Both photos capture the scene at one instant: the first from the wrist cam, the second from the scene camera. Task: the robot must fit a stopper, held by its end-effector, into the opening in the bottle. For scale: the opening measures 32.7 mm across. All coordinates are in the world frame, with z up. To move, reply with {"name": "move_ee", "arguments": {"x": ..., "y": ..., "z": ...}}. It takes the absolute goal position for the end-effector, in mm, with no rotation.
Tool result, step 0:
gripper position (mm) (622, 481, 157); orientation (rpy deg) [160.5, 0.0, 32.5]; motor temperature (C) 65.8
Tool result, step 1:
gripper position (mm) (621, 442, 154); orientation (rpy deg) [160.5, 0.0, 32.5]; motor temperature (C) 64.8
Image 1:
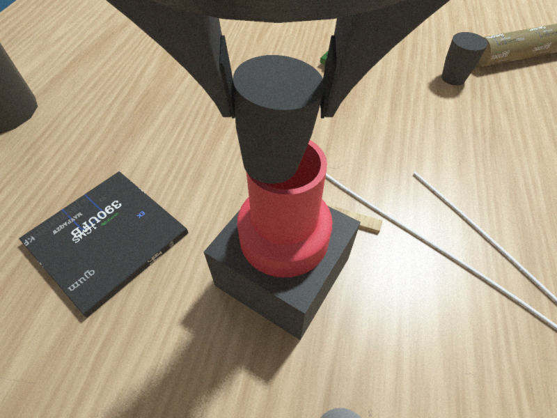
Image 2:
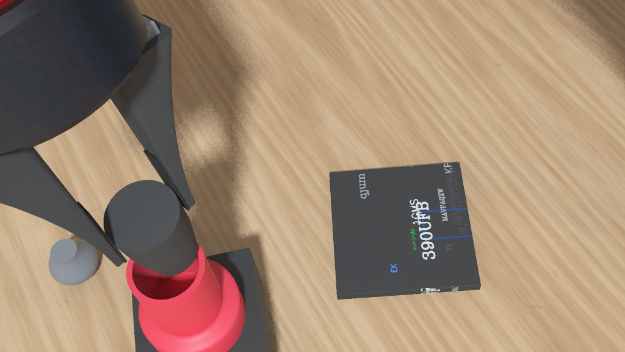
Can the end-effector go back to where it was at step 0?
{"name": "move_ee", "arguments": {"x": 622, "y": 481, "z": 157}}
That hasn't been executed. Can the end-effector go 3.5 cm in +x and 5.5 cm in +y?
{"name": "move_ee", "arguments": {"x": 656, "y": 497, "z": 154}}
